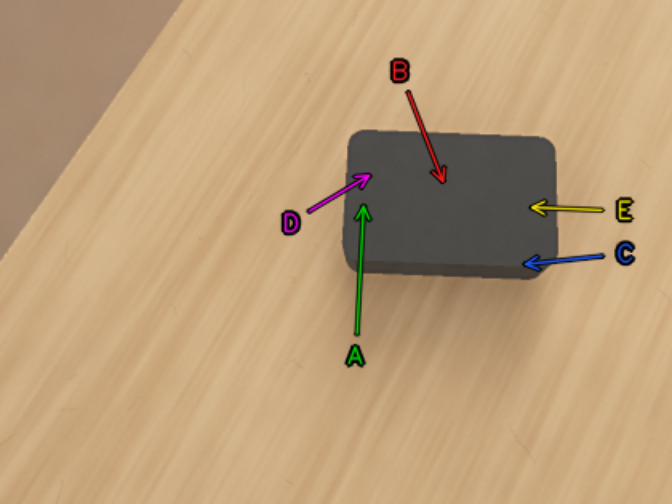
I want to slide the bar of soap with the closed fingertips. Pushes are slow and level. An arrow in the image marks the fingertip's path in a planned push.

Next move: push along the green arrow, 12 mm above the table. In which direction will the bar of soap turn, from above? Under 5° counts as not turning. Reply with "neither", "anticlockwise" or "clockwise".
clockwise
